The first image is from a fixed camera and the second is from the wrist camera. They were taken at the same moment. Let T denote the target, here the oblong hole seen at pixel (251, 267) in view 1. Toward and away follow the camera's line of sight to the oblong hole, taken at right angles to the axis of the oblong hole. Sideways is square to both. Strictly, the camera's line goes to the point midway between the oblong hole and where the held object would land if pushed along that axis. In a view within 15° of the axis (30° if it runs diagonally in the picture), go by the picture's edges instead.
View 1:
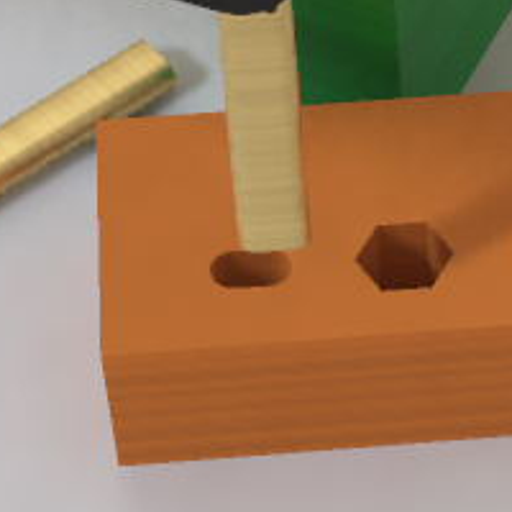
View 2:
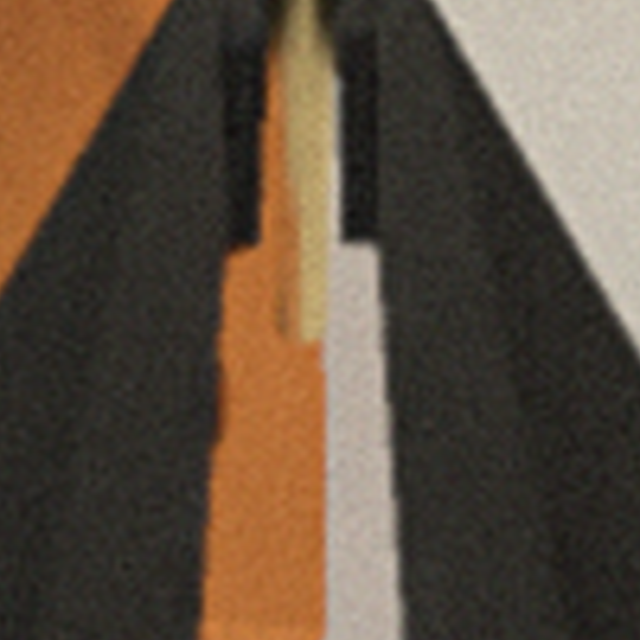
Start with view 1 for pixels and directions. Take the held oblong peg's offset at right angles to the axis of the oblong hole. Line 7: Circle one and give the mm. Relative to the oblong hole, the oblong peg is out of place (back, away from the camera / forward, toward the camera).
Forward, toward the camera, 7.8 mm

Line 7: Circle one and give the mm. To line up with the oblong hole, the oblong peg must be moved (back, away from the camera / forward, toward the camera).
Back, away from the camera, 7.8 mm

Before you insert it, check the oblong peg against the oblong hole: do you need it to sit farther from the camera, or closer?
Farther

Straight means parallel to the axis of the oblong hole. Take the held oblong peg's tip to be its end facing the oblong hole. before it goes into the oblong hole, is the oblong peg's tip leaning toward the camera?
yes

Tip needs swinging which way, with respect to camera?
Away from the camera.

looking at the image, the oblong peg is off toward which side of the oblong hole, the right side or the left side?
the right side

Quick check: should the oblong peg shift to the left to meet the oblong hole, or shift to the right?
It should shift to the left.
